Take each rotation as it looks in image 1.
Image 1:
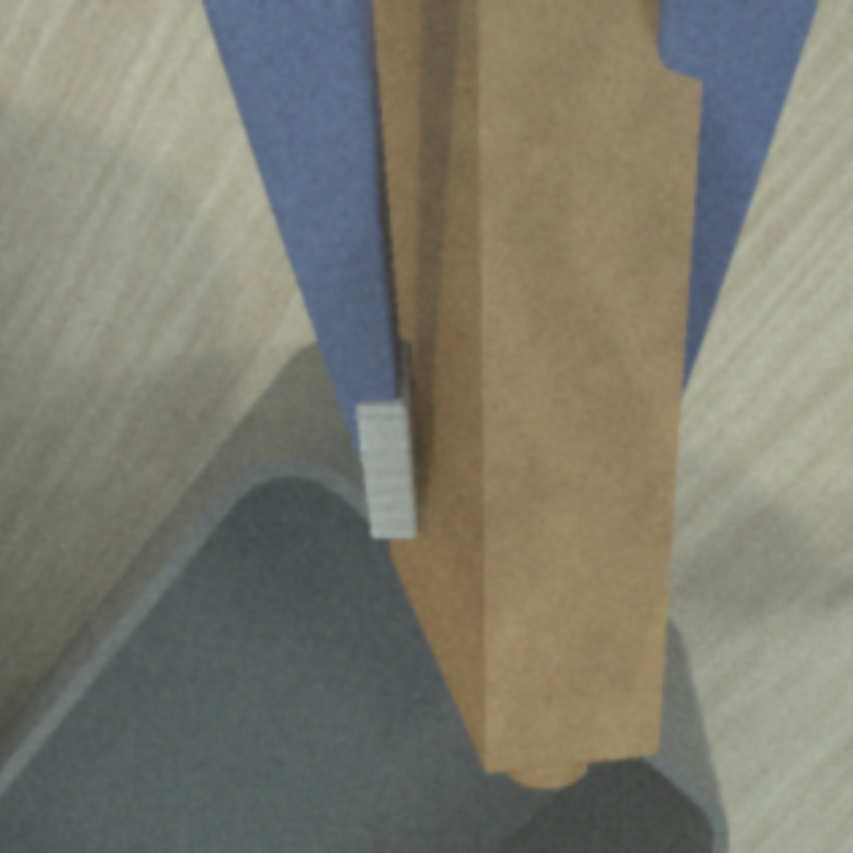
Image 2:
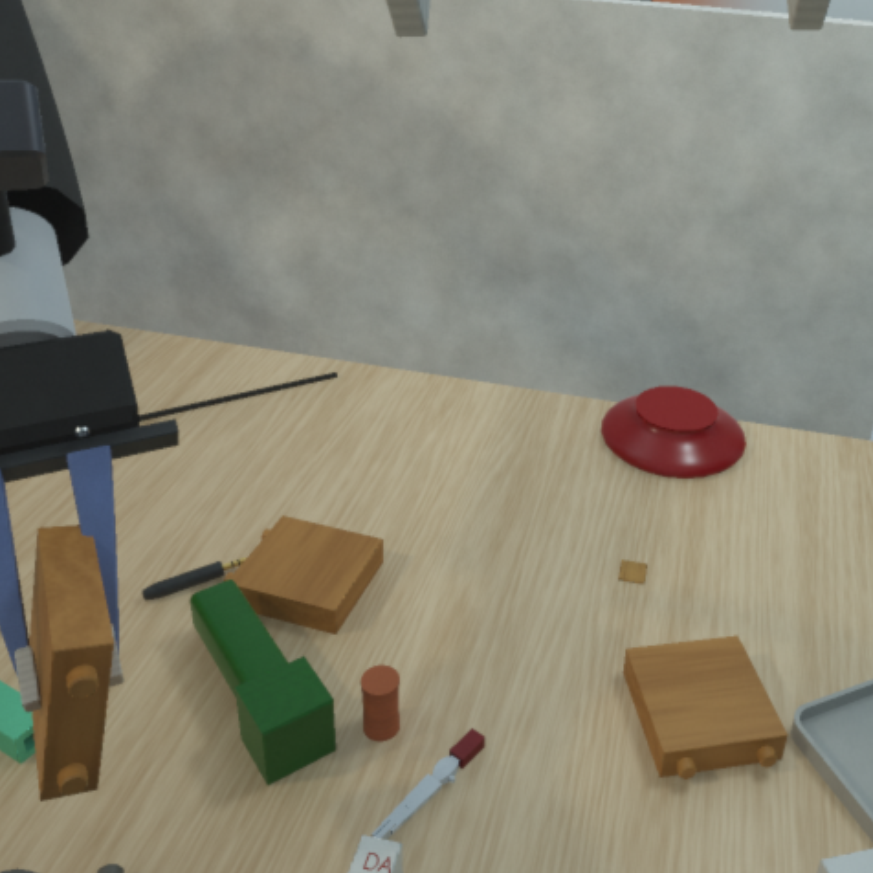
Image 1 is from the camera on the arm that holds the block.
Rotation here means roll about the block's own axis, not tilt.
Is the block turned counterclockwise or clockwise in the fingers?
counterclockwise

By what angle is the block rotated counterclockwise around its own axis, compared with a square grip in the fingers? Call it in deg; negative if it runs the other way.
12
